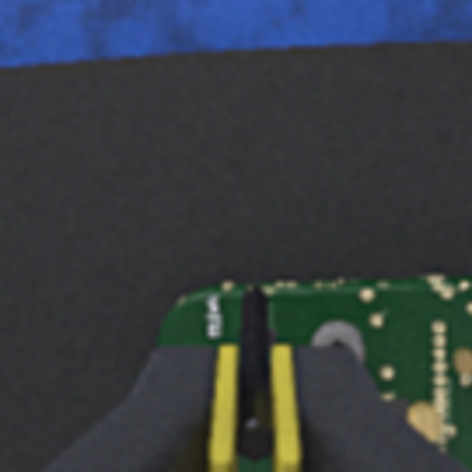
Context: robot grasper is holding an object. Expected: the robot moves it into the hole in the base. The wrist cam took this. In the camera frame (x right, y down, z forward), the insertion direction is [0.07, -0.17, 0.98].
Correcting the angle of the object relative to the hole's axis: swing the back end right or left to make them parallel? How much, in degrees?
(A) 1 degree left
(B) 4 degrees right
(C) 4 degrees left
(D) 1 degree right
C
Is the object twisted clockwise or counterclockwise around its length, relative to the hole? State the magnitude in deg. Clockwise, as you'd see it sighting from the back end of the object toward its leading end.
Hard to tell from this view: somewhere between 29 degrees clockwise and 1 degree counterclockwise. I'd look again from closer, or from another side.
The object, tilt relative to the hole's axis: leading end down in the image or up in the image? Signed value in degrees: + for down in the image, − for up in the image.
-5
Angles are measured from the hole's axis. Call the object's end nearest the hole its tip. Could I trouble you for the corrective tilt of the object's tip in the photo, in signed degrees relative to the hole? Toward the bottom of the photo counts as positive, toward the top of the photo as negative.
+5°
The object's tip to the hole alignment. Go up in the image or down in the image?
down
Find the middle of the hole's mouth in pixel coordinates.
(338, 354)
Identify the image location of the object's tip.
(255, 298)
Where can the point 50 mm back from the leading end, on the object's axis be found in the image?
(255, 380)
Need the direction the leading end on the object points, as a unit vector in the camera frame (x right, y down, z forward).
[0.00, -0.25, 0.97]
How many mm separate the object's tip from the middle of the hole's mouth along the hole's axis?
Hard to tell from nearly end-on: about 0 to 6 mm. A look from the side would help.
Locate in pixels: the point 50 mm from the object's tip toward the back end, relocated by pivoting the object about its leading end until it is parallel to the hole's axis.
(227, 347)
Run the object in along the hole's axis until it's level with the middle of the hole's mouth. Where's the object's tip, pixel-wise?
(256, 295)
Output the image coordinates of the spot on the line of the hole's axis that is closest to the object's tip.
(338, 357)
